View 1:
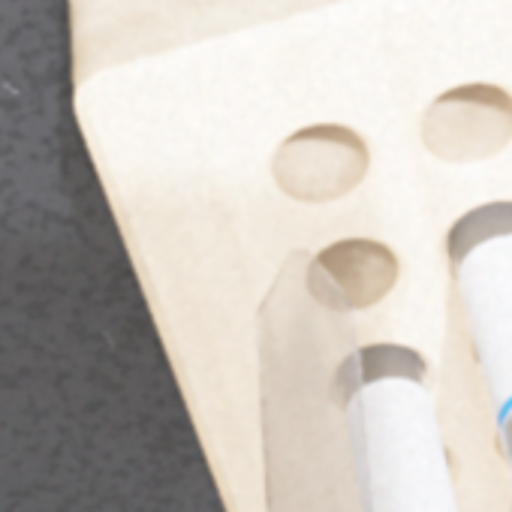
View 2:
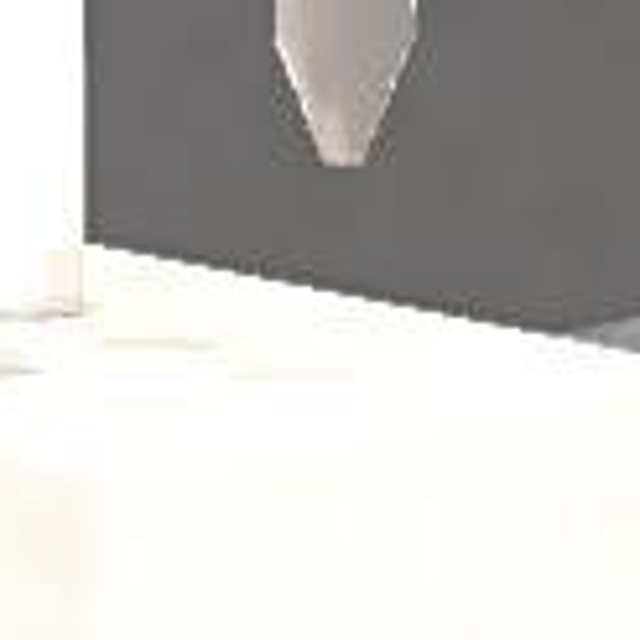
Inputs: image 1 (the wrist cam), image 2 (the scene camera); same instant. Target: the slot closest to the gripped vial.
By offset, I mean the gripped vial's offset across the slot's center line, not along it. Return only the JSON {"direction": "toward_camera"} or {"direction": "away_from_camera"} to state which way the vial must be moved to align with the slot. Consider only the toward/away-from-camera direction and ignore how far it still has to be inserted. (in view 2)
{"direction": "toward_camera"}

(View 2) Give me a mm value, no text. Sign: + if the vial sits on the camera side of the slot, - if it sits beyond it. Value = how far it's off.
-1.8

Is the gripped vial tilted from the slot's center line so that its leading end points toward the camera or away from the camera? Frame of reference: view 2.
Toward

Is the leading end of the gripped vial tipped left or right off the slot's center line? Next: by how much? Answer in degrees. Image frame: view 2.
0 degrees
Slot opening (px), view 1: x=322, y=170
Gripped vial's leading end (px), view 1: x=299, y=256
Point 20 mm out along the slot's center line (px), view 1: x=347, y=294
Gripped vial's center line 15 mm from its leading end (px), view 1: x=309, y=369
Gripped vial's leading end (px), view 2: x=343, y=164
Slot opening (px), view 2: x=292, y=366
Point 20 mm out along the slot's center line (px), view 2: x=293, y=75
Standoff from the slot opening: 13.7 mm
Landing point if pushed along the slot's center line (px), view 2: x=342, y=361
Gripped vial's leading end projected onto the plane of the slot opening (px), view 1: x=284, y=173
